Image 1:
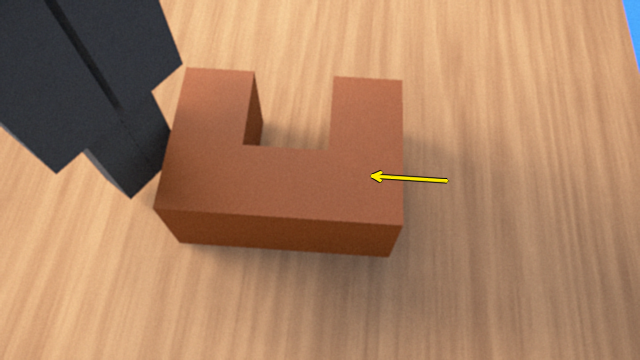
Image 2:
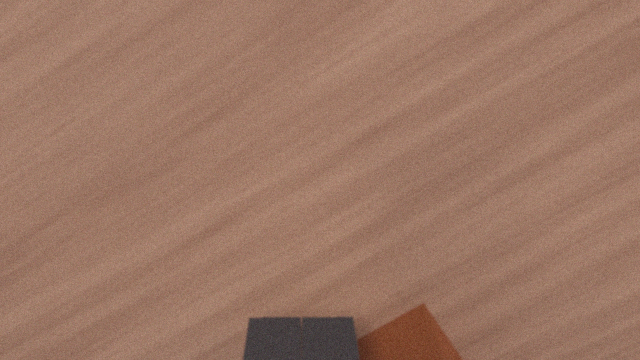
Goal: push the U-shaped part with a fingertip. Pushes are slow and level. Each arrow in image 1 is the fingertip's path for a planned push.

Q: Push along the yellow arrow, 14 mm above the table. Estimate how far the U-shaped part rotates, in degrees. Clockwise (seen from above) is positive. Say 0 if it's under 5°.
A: 0
